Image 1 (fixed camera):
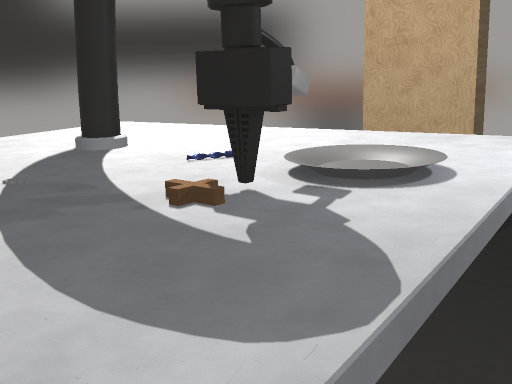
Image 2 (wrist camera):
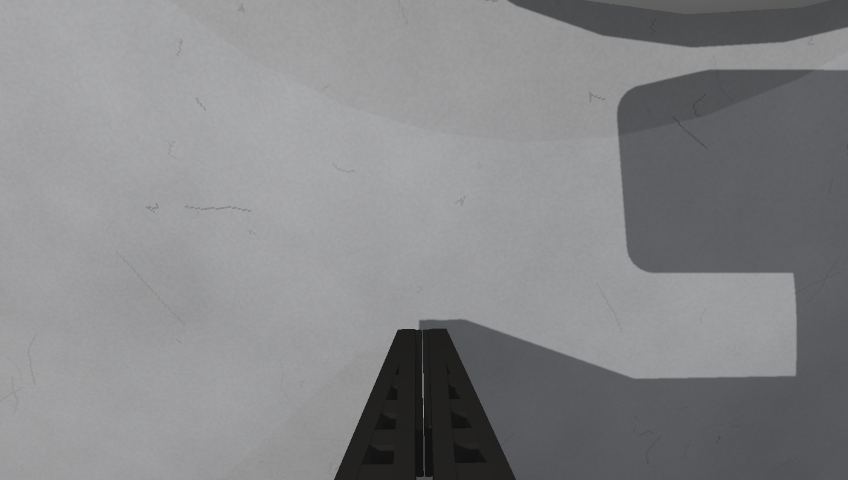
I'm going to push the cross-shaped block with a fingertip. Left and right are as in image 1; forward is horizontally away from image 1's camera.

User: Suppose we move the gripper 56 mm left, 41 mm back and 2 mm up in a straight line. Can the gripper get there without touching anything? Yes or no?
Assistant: No
